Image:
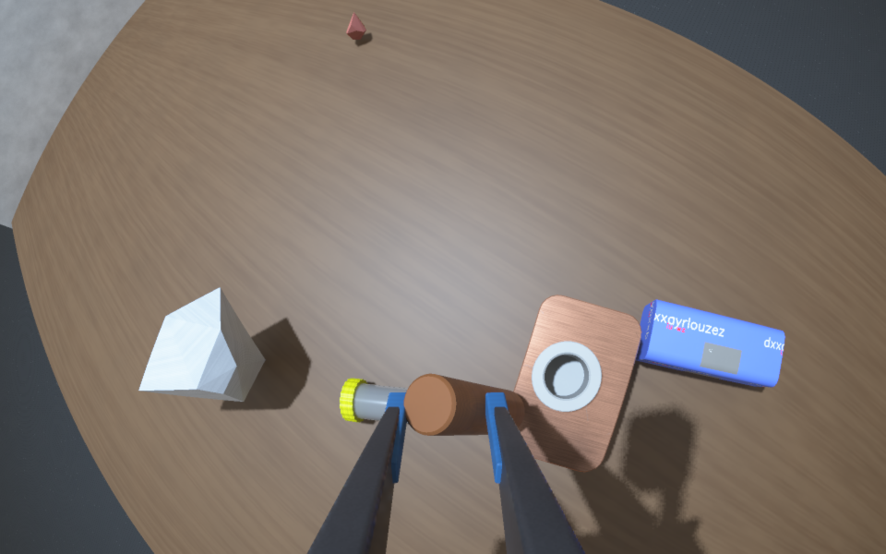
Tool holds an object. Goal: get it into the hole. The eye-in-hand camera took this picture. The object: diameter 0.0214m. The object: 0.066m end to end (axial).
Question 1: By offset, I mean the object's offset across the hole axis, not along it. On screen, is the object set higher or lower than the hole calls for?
lower
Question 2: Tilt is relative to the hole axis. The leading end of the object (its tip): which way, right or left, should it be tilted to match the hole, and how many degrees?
Left, 18.6°
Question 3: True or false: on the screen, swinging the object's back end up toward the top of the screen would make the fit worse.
True
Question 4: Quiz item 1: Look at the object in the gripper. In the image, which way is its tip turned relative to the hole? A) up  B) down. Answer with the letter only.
B
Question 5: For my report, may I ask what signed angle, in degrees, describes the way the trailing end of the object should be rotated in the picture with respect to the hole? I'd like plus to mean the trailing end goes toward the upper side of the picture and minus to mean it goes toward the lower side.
-7.9°
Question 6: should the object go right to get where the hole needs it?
yes
